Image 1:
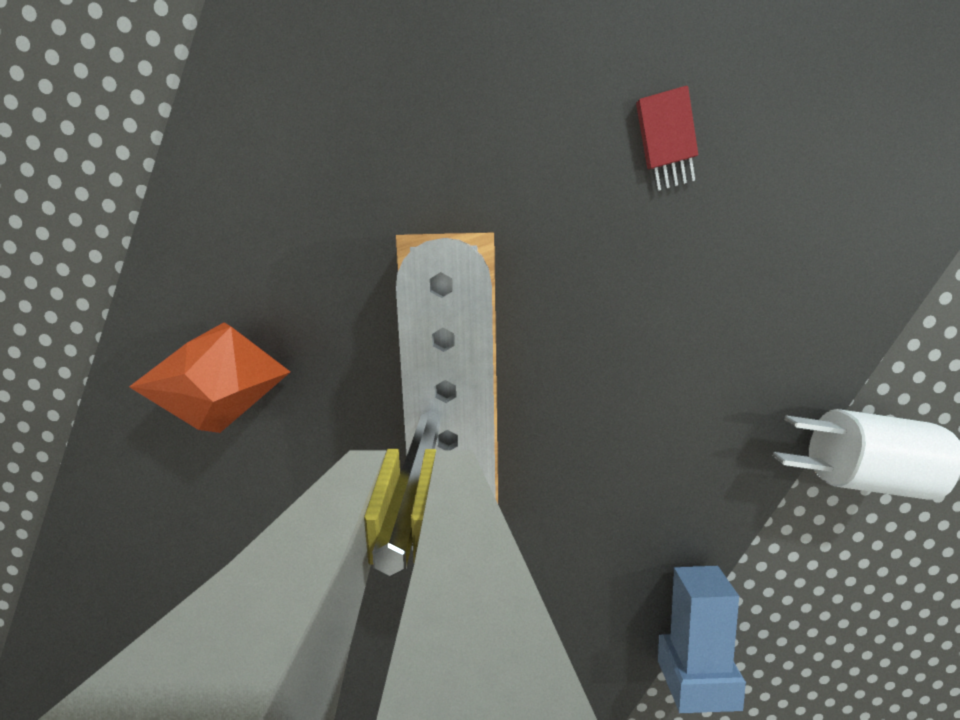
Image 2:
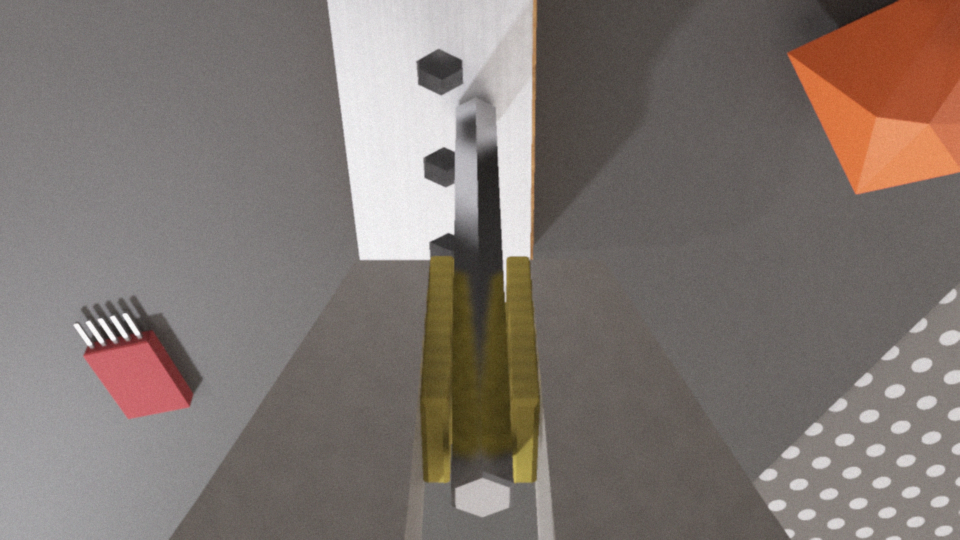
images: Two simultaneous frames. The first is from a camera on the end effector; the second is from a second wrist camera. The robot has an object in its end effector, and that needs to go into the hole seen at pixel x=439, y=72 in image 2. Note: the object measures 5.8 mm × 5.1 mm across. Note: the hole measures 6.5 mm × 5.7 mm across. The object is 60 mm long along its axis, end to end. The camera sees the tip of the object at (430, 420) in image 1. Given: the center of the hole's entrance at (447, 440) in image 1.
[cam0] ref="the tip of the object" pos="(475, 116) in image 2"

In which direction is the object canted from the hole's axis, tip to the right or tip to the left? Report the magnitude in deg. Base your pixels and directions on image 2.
Left, 0.6°
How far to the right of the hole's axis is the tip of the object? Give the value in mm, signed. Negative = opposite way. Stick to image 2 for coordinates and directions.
5
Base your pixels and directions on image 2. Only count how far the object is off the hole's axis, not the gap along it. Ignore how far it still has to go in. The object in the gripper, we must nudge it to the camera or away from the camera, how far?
To the camera, 6 mm.
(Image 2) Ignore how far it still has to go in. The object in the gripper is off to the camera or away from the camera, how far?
Away from the camera, 6 mm.
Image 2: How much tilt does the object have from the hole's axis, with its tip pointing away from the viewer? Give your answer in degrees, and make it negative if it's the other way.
0.0
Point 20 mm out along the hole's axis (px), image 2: (434, 162)
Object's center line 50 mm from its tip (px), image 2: (480, 408)
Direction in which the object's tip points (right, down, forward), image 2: [-0.01, -0.63, 0.77]
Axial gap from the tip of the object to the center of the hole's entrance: 0 mm
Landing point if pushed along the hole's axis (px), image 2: (475, 115)
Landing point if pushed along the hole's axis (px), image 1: (430, 419)
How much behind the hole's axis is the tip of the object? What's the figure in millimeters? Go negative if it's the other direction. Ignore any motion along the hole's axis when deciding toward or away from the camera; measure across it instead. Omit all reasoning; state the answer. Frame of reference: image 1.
-5
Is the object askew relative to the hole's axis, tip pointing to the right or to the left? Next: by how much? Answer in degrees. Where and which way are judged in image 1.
Right, 0.6°
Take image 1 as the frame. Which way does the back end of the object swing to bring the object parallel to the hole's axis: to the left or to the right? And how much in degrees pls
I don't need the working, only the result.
Right, 0.6°
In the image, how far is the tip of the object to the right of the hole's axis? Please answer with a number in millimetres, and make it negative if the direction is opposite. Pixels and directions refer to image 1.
-6
